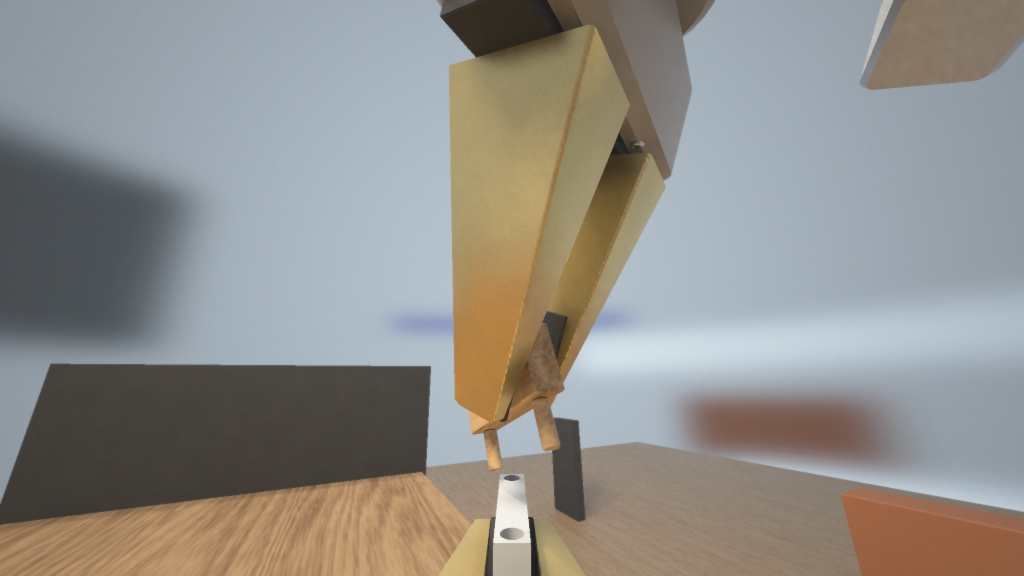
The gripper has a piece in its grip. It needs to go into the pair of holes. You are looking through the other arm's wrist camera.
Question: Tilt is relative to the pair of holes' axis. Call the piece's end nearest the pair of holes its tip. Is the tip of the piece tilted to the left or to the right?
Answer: The tip is tilted to the right.
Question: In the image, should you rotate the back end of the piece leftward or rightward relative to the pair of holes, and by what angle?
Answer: Rightward, 12°
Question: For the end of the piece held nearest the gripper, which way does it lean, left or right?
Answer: left
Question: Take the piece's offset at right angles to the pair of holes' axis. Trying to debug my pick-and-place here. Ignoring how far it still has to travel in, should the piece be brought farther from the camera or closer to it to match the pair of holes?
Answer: Closer
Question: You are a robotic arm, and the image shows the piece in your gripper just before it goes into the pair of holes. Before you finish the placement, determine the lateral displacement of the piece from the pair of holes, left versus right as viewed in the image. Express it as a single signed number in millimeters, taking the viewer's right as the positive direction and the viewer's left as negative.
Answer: +2.7 mm
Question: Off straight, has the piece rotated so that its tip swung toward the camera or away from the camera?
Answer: Toward the camera
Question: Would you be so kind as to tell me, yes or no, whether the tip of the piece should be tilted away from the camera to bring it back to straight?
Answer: Yes
